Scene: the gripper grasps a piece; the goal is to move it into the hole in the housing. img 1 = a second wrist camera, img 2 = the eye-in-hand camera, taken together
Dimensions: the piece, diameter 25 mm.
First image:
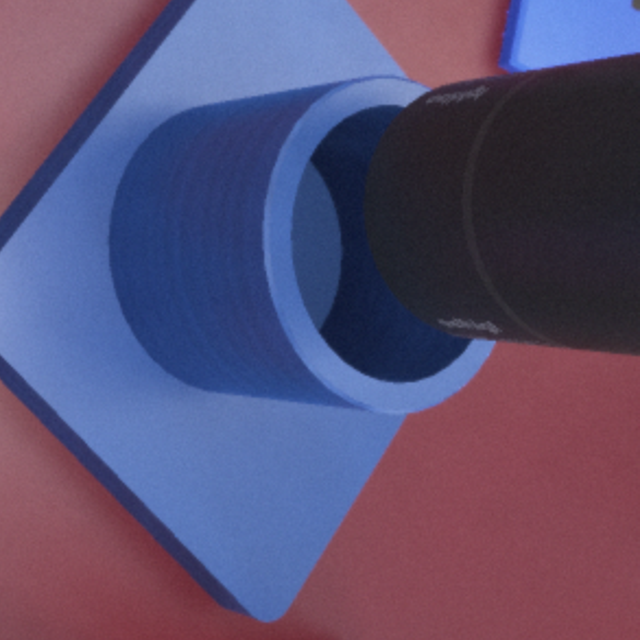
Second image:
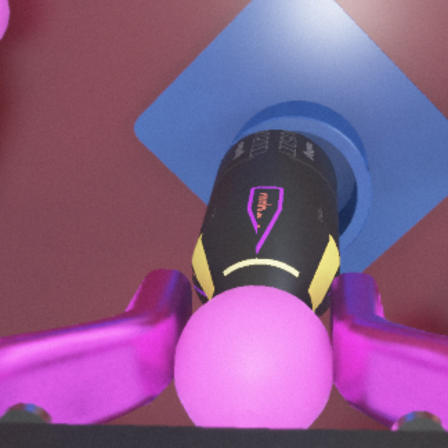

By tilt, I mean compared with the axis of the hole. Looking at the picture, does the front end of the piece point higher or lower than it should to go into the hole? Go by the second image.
higher
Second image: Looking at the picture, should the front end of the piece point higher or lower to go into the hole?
lower
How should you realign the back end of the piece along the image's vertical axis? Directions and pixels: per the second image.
Tilt it up
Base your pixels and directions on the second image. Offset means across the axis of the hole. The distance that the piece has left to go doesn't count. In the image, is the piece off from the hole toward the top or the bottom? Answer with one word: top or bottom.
top
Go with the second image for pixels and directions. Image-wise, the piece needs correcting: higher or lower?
Lower
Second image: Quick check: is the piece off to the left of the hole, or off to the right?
It's off to the left.
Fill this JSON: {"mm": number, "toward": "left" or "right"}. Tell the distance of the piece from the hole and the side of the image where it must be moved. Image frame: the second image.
{"mm": 3.0, "toward": "right"}
